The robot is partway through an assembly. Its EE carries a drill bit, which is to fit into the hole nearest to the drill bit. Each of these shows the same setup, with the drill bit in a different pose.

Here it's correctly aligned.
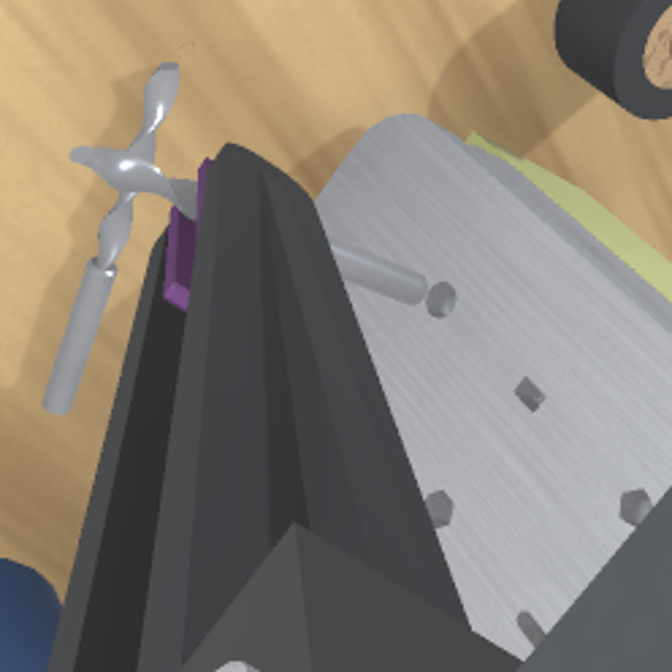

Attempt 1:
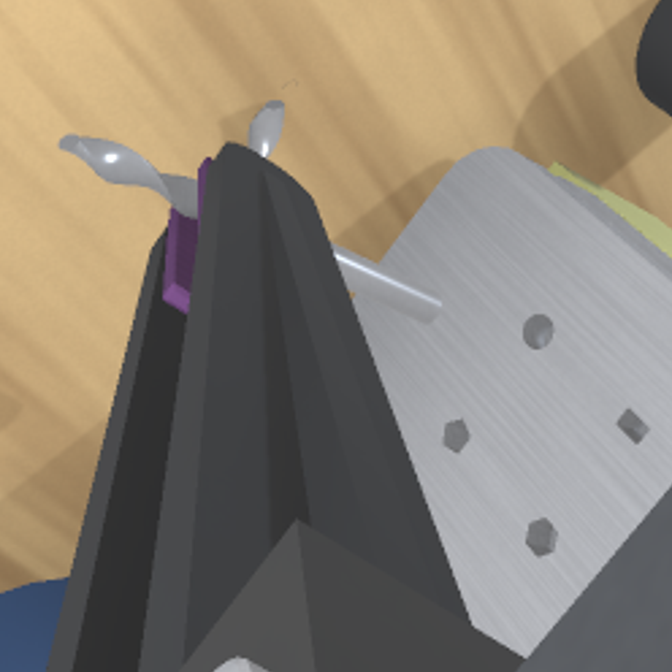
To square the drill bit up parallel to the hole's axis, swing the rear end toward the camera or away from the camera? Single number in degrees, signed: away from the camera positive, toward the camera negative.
-7

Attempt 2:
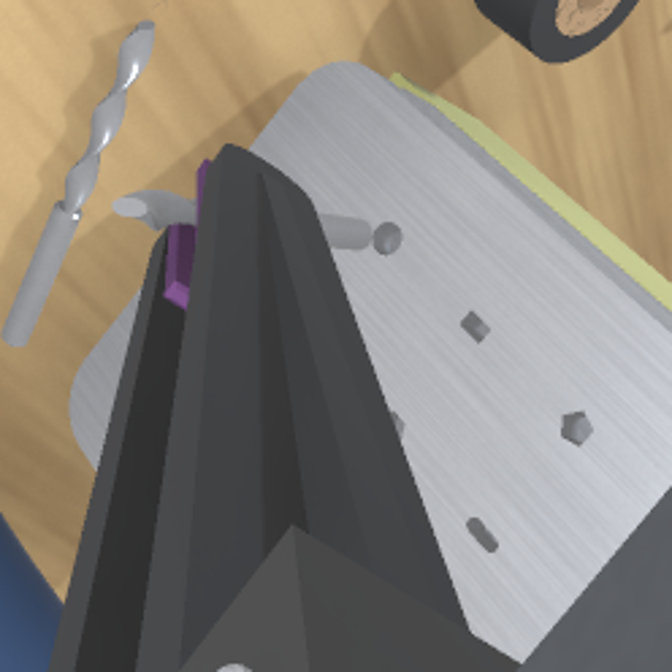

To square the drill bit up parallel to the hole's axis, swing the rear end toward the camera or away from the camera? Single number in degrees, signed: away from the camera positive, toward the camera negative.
+9

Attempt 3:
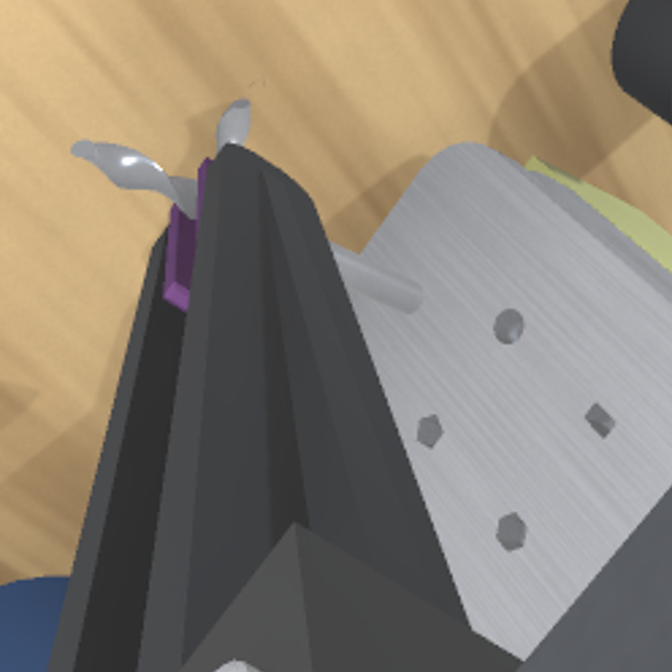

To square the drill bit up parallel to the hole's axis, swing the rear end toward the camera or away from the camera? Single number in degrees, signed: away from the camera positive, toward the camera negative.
+1

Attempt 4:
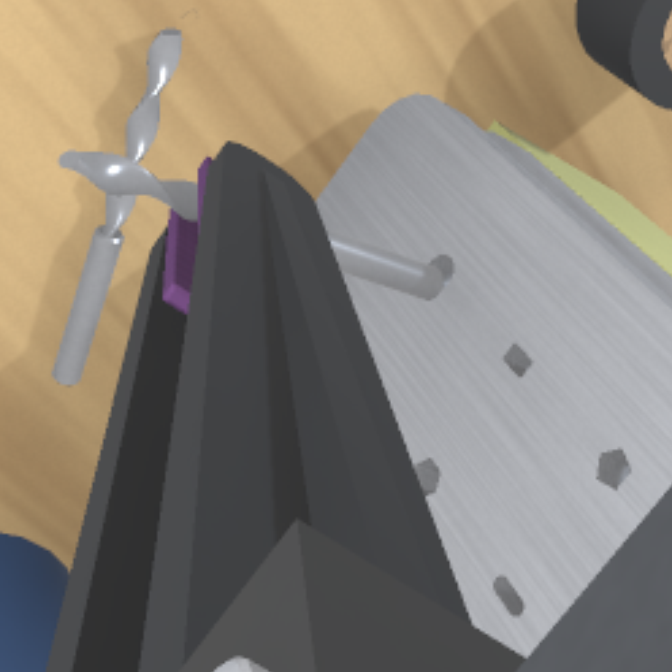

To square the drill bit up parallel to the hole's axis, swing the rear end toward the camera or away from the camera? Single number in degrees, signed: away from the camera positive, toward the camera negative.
+2

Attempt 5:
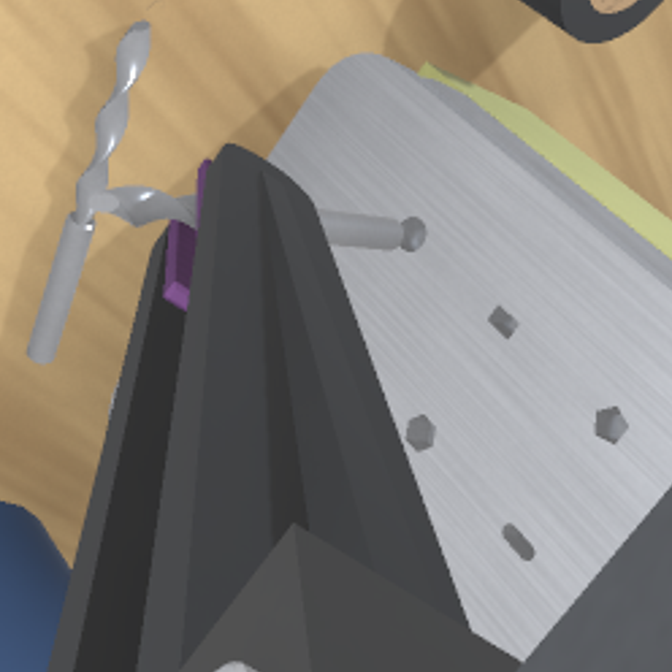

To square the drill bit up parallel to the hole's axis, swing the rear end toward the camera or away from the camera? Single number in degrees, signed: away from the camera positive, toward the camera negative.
+6

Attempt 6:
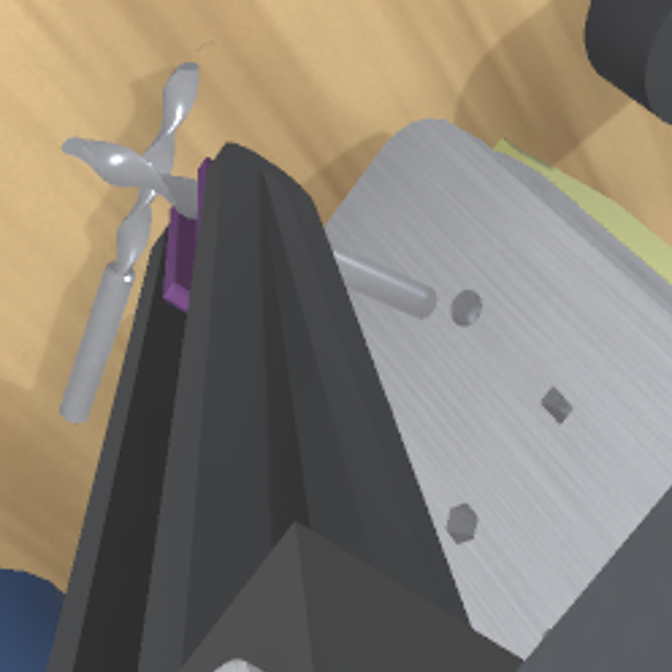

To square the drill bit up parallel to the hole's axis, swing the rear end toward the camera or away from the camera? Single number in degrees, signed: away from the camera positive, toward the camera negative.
-3

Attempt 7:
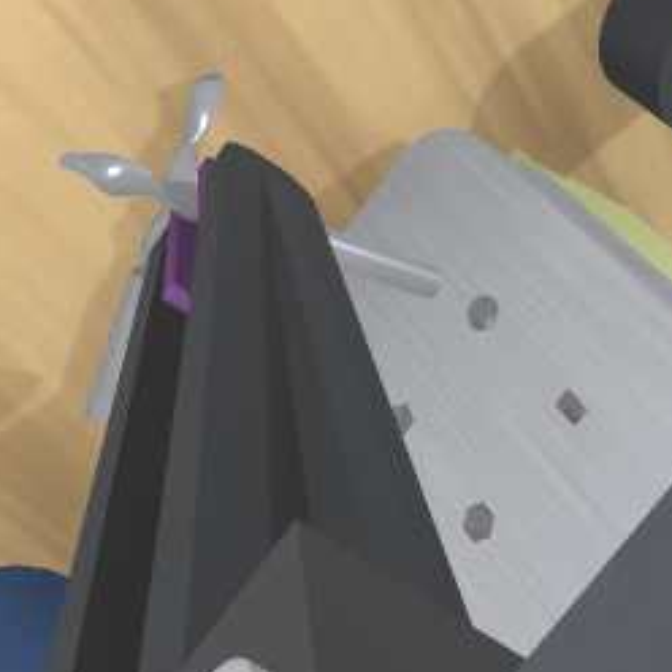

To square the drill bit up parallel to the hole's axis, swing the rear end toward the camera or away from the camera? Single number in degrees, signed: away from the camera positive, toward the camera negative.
-1
